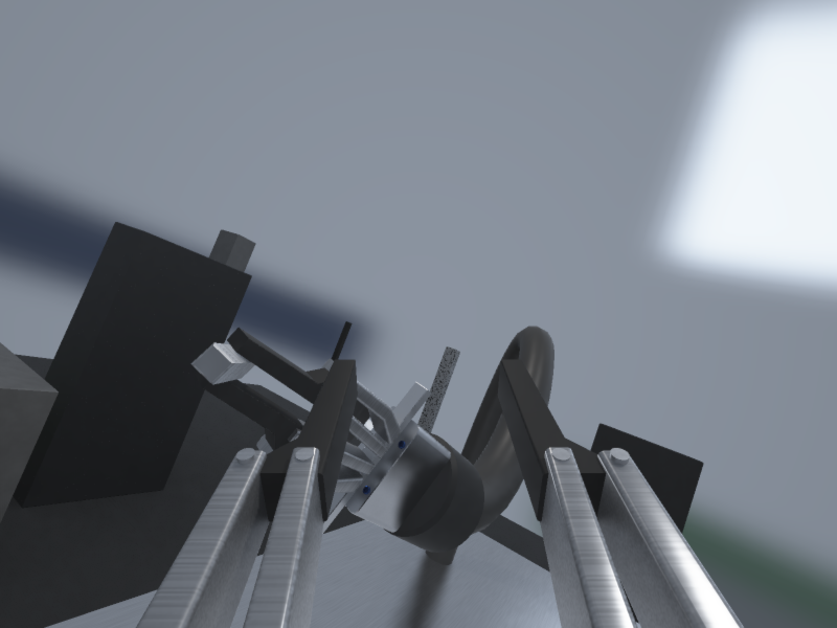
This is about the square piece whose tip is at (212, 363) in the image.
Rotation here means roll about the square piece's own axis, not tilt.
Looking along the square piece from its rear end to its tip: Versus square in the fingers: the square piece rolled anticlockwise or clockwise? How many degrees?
Anticlockwise, 5°

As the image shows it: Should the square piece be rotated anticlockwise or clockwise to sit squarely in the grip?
Anticlockwise

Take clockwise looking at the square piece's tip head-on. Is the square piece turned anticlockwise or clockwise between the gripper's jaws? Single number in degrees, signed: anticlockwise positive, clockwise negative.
-5
